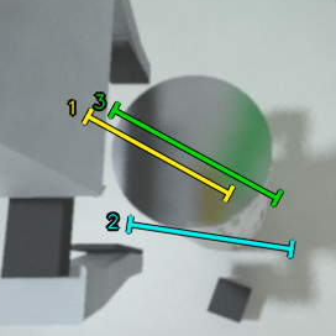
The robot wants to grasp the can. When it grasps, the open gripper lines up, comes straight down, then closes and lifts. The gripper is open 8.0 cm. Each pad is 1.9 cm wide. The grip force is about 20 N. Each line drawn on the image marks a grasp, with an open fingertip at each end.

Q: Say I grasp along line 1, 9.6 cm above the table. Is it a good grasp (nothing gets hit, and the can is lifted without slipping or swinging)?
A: No.
